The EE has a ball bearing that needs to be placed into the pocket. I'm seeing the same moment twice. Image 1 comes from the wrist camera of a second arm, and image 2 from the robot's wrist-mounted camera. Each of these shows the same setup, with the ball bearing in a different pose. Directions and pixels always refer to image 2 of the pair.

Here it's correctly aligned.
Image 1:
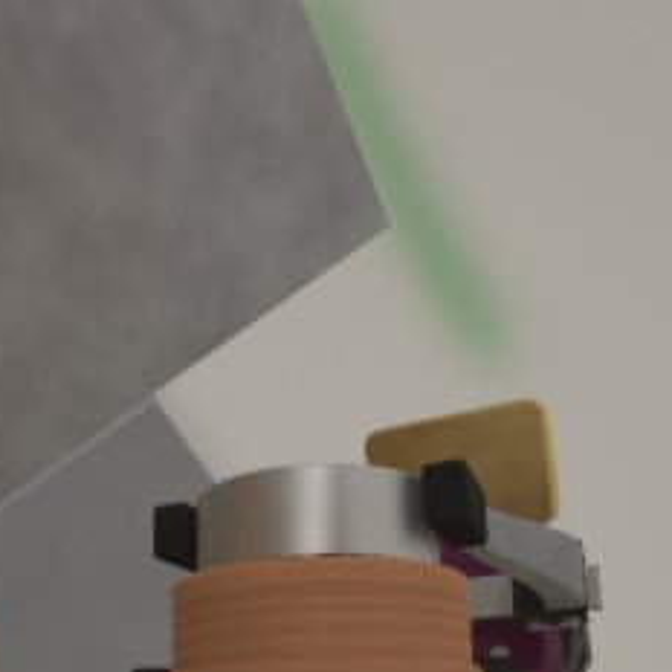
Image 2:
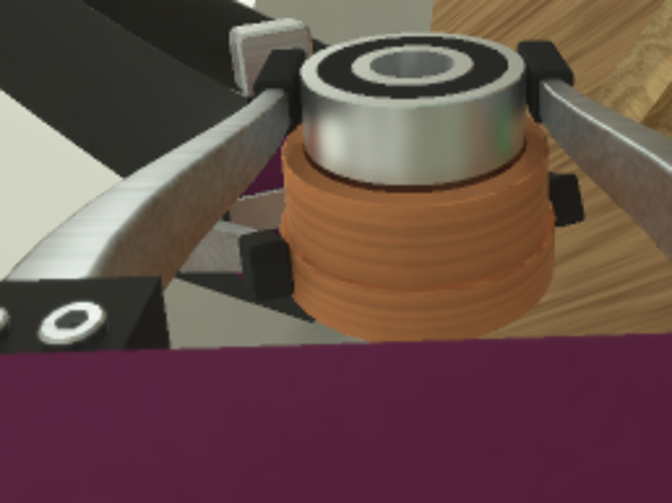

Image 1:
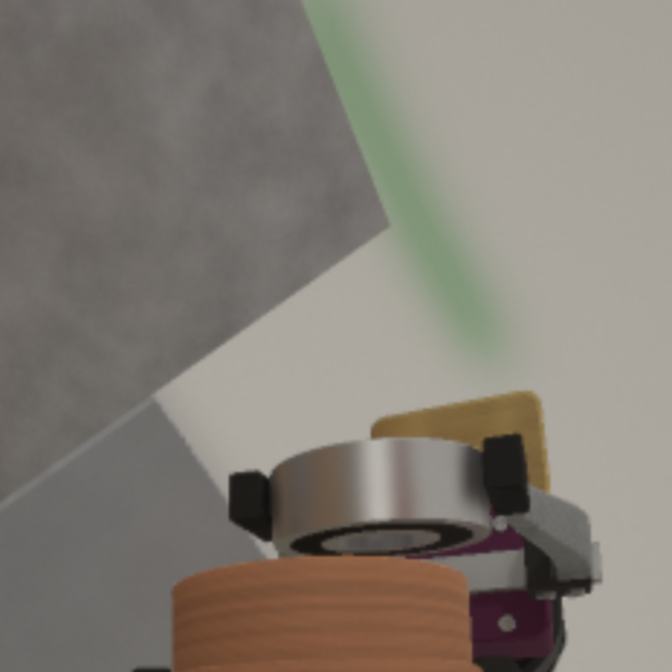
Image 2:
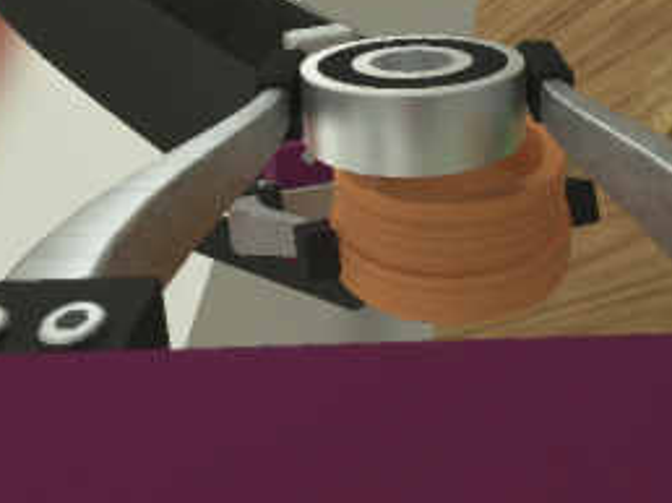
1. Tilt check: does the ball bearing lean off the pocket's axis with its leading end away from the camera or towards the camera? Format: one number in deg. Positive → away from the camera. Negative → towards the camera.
-4
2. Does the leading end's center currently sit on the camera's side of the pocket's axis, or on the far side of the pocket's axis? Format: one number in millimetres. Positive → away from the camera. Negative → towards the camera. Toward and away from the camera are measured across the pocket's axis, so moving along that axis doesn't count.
-19.1
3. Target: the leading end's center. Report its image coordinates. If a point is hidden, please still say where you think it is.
(414, 131)

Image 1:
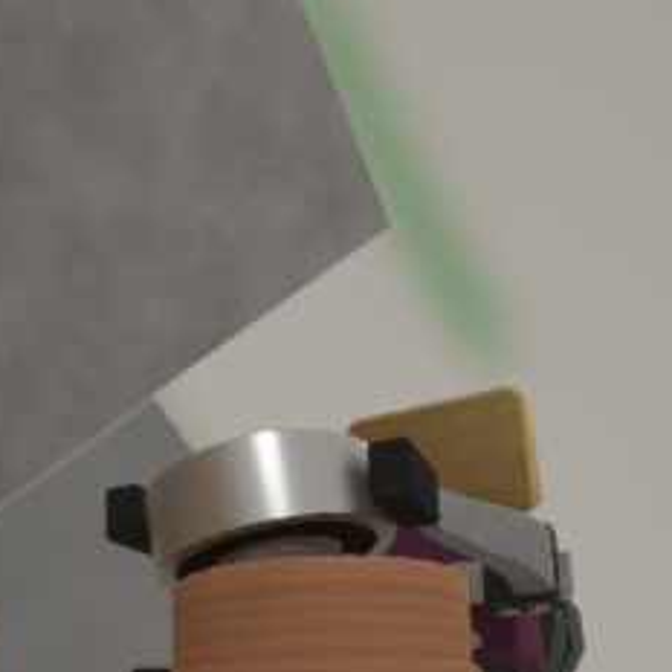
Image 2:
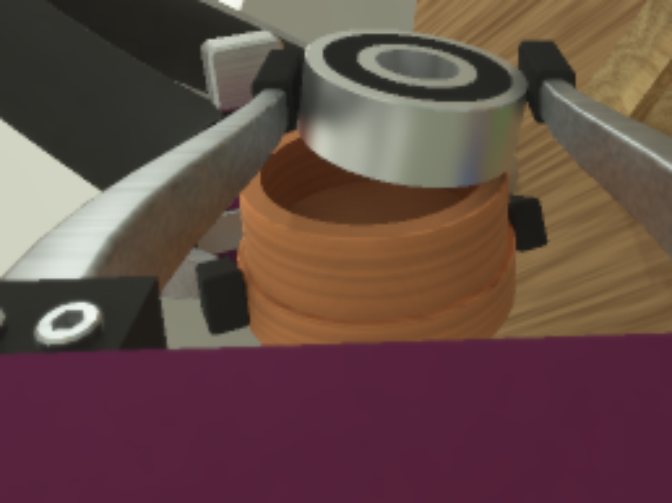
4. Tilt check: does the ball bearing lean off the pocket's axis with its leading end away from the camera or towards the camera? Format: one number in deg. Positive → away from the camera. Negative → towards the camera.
+1
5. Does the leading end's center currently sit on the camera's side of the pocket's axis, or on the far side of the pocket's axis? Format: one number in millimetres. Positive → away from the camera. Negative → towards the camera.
+2.9
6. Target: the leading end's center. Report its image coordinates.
(406, 132)

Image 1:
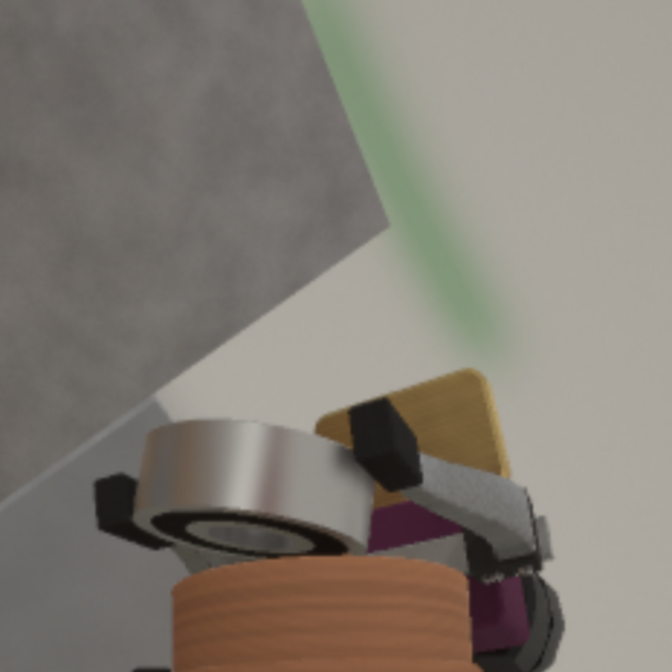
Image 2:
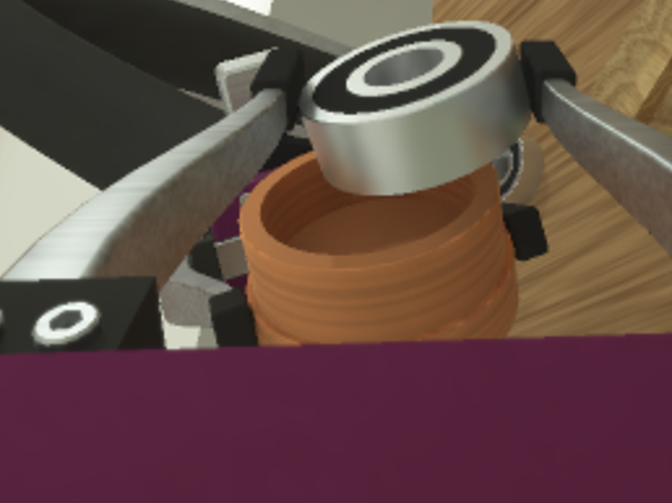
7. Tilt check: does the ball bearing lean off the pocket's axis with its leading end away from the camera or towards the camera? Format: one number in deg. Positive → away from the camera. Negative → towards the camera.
+1
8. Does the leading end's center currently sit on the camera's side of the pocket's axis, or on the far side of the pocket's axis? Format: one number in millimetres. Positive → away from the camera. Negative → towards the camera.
+0.6
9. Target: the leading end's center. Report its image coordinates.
(424, 131)

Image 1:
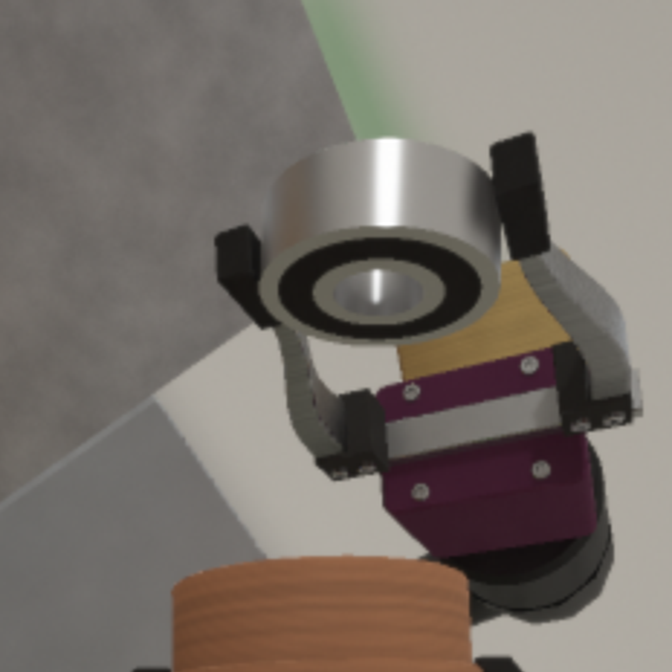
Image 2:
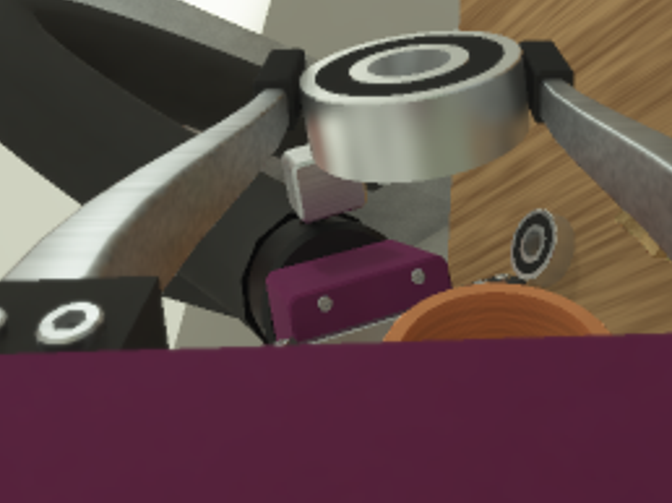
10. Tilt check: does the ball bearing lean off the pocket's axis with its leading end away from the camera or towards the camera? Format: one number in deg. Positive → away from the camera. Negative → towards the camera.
-1
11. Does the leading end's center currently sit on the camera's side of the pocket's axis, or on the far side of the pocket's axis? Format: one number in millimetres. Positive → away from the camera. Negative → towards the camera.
-0.9
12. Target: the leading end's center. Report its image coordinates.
(419, 132)

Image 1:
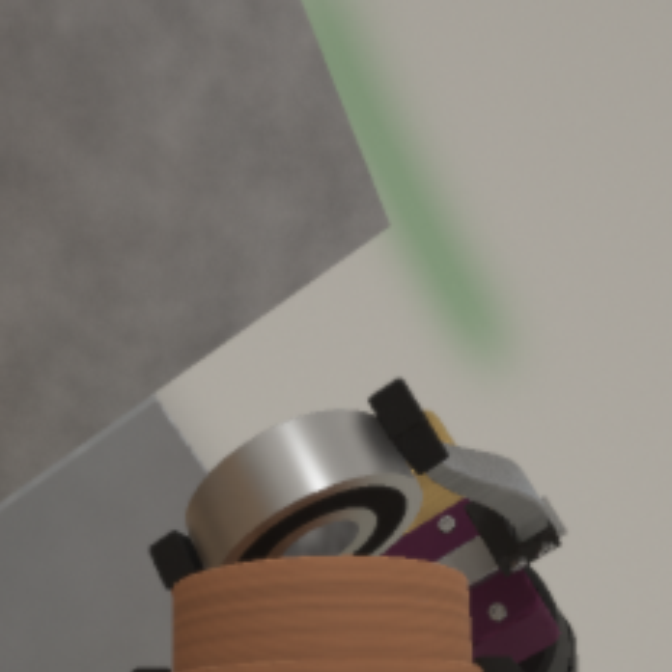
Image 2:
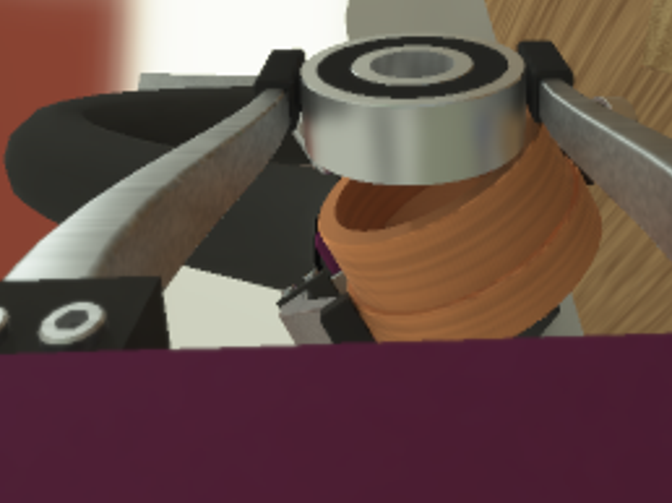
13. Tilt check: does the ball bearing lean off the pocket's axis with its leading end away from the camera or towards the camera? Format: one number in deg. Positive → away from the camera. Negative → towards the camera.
+7
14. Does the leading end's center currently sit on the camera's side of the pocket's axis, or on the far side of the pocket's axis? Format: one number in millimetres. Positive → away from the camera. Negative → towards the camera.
-7.1
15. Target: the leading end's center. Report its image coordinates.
(414, 133)
